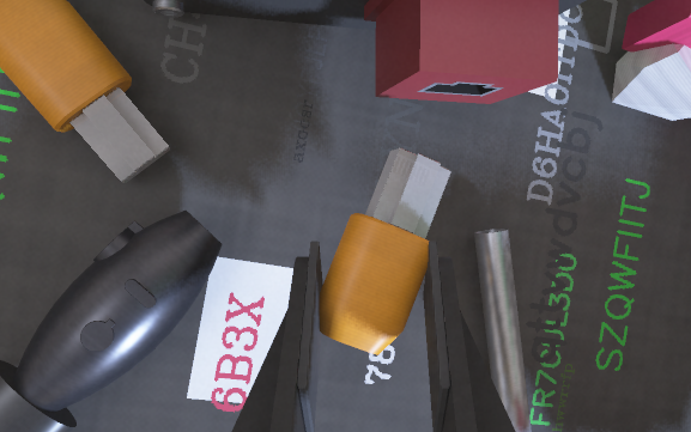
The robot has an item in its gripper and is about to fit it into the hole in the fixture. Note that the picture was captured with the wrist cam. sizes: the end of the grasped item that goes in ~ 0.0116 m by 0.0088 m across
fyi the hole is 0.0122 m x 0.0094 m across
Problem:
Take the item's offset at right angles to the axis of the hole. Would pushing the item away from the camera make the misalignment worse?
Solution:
Yes

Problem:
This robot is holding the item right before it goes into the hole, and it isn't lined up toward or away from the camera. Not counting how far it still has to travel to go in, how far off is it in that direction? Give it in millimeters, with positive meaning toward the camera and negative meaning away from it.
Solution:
-5.8 mm

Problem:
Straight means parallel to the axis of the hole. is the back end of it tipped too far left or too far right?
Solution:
left

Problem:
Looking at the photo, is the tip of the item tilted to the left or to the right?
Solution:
To the right.

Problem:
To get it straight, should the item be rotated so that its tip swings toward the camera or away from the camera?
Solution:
Toward the camera

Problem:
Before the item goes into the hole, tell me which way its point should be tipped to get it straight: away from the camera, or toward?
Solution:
Toward

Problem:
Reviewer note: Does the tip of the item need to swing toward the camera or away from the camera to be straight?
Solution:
The tip needs to swing 9° toward the camera.

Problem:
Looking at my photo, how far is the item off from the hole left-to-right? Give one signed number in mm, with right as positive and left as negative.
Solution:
-7.5 mm

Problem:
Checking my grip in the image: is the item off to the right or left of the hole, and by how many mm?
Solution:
Left, 7.5 mm
